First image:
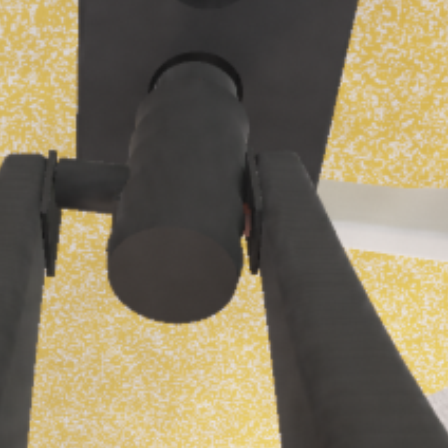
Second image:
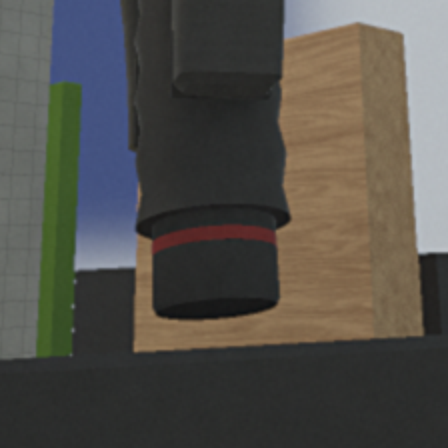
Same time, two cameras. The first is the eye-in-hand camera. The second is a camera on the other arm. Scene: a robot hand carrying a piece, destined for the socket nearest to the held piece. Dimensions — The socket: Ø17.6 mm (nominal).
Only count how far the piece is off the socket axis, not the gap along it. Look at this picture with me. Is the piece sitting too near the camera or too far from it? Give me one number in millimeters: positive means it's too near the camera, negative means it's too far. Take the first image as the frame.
+2.1 mm
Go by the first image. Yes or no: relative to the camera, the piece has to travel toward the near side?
No
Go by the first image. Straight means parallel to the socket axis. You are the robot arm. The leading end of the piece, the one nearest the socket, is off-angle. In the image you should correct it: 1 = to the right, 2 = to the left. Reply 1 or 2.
2
